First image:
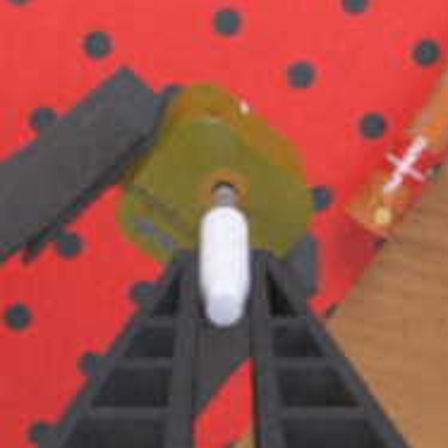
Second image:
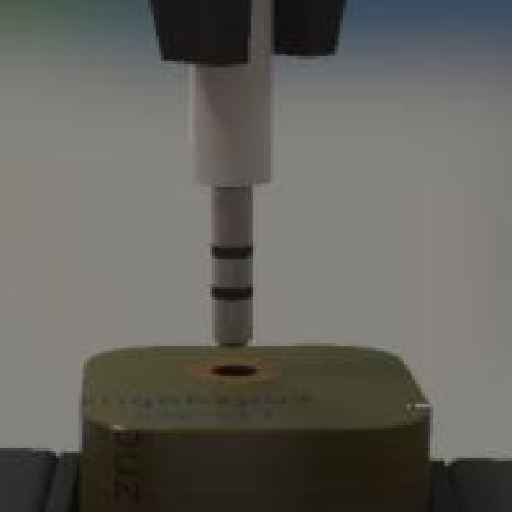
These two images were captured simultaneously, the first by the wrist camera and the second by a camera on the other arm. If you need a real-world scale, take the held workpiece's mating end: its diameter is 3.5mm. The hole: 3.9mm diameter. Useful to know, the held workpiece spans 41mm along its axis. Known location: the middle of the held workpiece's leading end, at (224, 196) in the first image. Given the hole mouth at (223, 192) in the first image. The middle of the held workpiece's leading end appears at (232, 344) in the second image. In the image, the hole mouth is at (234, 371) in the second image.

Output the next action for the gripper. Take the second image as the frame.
It's lined up and straight, so push it straight in.
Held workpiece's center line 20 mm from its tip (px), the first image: (224, 244)
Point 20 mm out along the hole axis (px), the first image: (226, 239)
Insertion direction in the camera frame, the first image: [-0.02, -0.29, 0.96]
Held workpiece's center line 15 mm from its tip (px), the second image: (232, 168)
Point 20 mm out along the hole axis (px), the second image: (236, 136)
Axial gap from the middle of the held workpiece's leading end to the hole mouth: 2.3 mm
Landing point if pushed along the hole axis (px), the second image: (232, 371)
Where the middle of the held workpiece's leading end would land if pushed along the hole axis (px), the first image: (223, 191)
